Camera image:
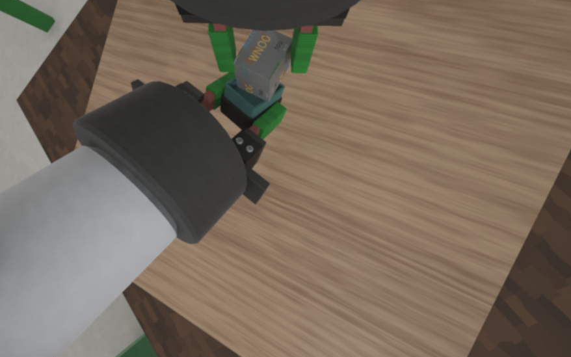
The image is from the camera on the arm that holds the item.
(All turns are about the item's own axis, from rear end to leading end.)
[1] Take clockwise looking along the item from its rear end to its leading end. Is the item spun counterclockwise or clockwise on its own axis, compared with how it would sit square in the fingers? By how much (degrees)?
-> clockwise, 28 deg
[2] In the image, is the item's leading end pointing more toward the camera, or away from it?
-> away
